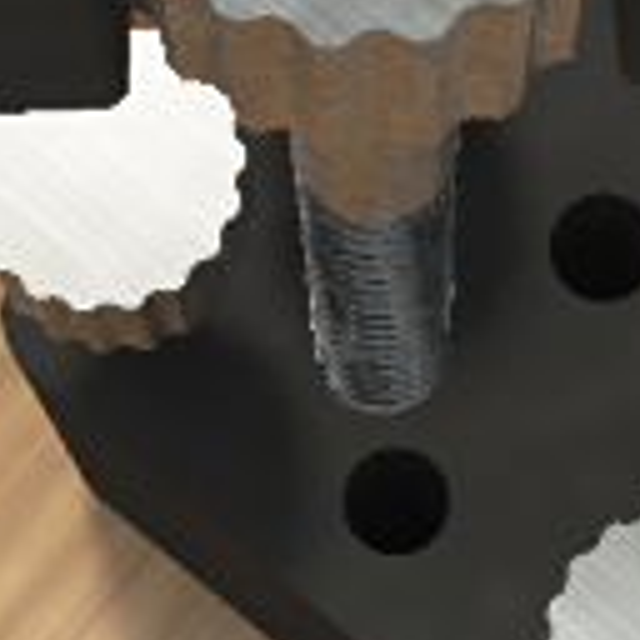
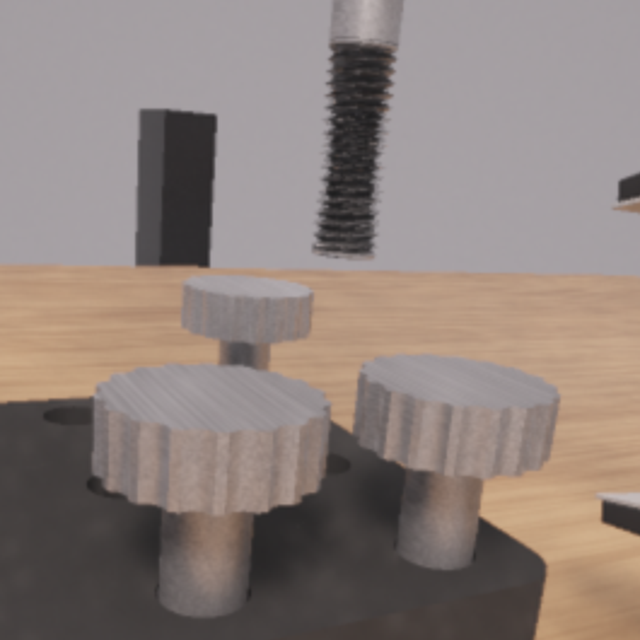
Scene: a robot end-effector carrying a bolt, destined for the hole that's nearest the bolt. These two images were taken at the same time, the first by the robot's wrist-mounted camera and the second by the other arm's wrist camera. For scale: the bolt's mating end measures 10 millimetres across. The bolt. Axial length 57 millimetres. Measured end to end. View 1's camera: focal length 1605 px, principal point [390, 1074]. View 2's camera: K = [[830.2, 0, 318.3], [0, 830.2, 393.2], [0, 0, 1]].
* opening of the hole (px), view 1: [396, 501]
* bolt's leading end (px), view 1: [382, 351]
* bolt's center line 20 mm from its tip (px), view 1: [377, 216]
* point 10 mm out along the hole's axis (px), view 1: [395, 463]
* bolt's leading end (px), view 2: [343, 255]
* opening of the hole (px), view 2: [318, 462]
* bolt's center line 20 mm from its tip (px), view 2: [357, 113]
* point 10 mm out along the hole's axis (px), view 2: [324, 402]
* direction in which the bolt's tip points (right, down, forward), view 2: [-0.09, 0.96, 0.27]
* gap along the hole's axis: 0.0330 m
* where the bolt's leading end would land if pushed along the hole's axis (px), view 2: [323, 463]
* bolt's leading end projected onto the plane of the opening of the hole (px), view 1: [387, 501]
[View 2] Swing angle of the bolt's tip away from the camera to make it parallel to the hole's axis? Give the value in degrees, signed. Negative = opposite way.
0
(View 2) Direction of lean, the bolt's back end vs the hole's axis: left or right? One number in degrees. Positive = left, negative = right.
0
